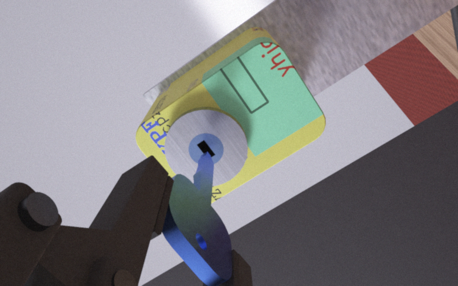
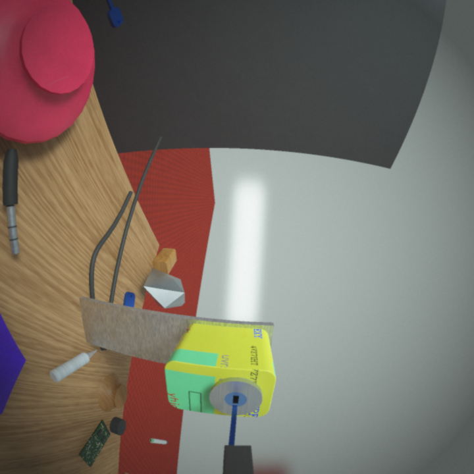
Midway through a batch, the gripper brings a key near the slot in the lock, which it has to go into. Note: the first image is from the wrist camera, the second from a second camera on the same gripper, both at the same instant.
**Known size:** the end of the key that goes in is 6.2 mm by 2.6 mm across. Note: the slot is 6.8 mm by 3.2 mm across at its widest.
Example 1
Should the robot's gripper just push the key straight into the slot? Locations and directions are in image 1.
Yes. It's lined up and straight, so push it straight in.
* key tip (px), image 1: [205, 155]
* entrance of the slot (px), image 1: [206, 149]
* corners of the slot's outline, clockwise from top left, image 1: [196, 144], [204, 139], [215, 154], [208, 159]
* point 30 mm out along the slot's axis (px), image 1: [200, 191]
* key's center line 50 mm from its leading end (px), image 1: [194, 245]
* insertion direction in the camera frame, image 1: [0.00, -0.37, 0.93]
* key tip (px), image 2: [234, 406]
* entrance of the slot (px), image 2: [235, 399]
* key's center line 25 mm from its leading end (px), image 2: [231, 442]
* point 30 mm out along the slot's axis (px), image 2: [232, 442]
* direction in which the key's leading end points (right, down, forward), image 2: [0.08, -0.08, 0.99]
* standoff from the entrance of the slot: 5.3 mm
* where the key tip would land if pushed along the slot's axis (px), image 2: [235, 399]
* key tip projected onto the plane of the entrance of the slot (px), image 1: [206, 149]
